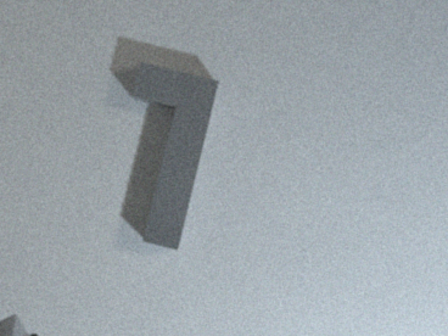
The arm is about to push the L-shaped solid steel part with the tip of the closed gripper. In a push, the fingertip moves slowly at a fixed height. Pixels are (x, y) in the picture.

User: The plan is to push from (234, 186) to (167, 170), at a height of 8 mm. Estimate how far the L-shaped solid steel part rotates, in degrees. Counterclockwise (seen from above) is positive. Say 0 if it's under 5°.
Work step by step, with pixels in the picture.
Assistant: In the picture, it goes mostly left.
The center of mass is at (176, 145).
The push's line passes below the center of mass.
Pushing left, below the center of mass, turns it clockwise.
Answer: -27
